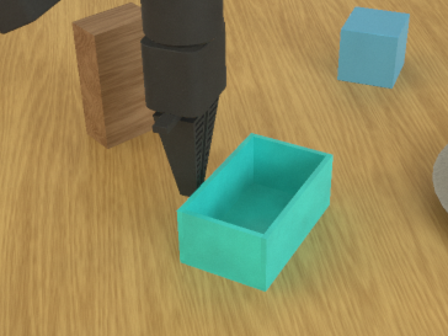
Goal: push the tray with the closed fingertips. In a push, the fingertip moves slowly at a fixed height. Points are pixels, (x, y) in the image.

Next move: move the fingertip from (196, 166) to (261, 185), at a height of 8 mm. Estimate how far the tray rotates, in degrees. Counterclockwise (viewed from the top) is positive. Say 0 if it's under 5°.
-18
